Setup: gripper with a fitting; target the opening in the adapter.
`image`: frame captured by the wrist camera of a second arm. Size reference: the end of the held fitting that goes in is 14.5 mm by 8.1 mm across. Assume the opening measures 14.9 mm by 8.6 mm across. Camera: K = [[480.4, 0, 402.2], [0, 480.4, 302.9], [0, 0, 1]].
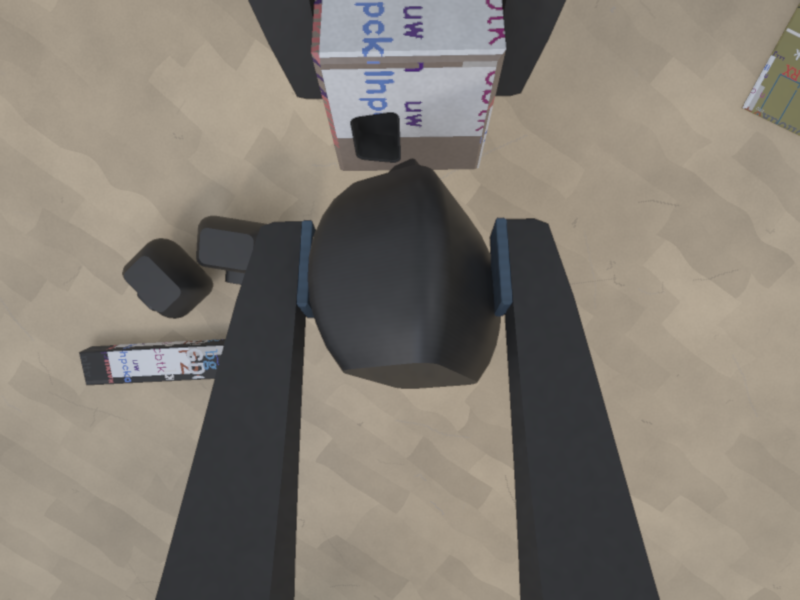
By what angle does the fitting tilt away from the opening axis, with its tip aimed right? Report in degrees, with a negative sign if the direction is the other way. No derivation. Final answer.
0.0
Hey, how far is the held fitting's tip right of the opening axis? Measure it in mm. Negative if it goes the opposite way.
6.7
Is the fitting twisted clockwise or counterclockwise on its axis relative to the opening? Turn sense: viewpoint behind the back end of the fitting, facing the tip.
Counterclockwise
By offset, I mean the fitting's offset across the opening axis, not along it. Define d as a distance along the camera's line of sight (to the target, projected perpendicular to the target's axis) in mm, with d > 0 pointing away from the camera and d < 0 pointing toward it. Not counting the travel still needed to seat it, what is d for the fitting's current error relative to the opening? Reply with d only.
-5.9
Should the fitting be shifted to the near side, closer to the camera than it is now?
No
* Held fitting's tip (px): (412, 173)
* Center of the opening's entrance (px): (376, 139)
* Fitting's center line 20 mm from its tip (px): (413, 278)
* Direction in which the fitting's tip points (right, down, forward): [0.00, -0.95, 0.31]
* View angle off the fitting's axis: 56.7 deg
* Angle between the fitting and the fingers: 0.0 deg
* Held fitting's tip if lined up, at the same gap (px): (375, 190)
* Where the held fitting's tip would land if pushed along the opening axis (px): (411, 119)
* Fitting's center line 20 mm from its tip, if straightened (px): (413, 278)
